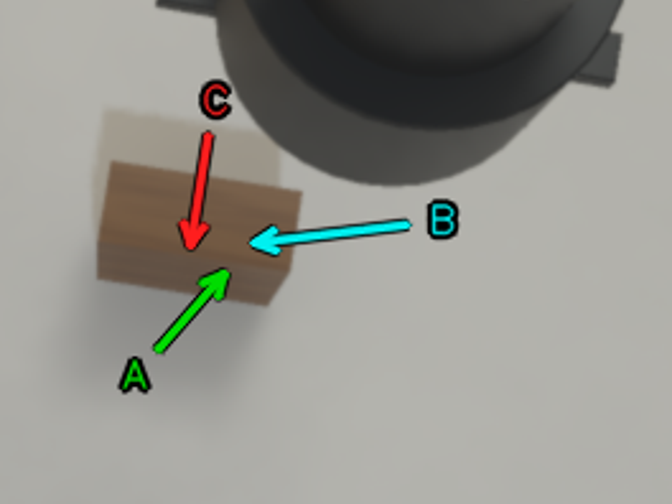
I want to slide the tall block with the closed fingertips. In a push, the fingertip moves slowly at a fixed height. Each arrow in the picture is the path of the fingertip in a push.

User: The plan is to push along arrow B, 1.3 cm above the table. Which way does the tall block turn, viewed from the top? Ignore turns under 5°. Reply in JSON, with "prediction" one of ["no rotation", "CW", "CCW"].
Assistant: {"prediction": "no rotation"}
